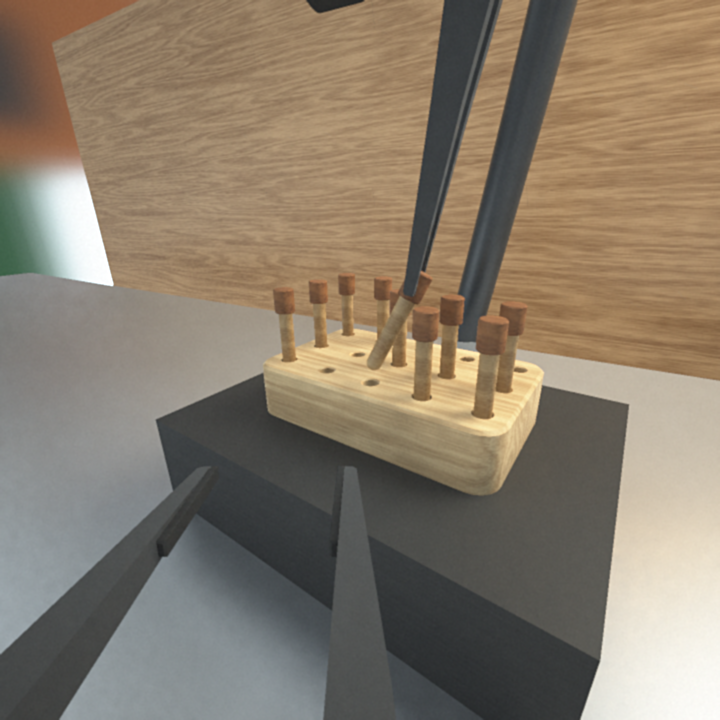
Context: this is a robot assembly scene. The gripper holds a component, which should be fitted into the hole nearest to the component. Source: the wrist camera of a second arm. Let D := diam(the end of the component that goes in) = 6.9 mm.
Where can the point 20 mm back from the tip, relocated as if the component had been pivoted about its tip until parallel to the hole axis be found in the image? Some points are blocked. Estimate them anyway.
(370, 324)
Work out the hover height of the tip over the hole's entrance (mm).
7.6 mm
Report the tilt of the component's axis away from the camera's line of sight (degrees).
69°
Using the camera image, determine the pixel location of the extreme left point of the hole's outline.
(362, 382)
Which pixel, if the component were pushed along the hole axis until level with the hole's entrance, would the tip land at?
(370, 384)
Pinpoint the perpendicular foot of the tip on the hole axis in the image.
(370, 366)
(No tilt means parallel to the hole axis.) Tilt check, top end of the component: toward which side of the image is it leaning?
Right
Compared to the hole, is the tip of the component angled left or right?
Left.
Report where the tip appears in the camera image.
(370, 369)
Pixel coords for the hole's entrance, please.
(370, 382)
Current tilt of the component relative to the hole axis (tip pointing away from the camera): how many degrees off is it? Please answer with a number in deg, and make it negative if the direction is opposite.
0
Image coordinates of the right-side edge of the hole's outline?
(378, 382)
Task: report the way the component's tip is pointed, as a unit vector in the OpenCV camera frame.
[-0.43, 0.83, 0.35]
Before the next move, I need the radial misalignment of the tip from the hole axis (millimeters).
2.8 mm
